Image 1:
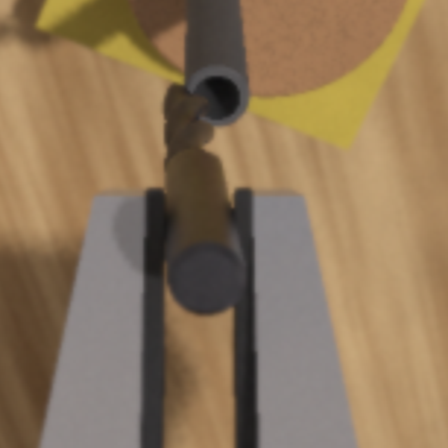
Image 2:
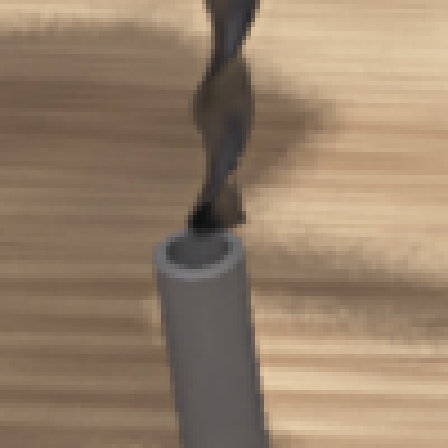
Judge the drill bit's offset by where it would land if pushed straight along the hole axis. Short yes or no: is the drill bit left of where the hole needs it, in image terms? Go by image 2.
No

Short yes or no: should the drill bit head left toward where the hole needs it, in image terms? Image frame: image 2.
Yes

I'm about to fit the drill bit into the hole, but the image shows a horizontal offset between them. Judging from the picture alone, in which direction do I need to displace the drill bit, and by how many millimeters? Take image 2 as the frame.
Left, 1.9 mm.

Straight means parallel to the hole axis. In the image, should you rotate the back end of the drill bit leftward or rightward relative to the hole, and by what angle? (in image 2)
Leftward, 8°

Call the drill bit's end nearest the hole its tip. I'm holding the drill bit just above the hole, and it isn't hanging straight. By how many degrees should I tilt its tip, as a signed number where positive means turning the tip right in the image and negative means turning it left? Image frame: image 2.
8°

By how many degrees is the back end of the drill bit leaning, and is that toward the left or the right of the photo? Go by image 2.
8°, toward the right.

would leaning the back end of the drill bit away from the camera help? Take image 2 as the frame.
yes

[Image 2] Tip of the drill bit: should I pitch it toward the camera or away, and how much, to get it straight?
Toward, 8°

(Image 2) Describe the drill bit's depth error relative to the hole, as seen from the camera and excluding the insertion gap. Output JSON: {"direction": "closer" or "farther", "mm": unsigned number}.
{"direction": "farther", "mm": 3.5}

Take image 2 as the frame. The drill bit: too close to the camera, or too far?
Too far

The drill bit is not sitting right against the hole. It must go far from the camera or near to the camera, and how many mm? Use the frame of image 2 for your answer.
Near to the camera, by 3.5 mm.
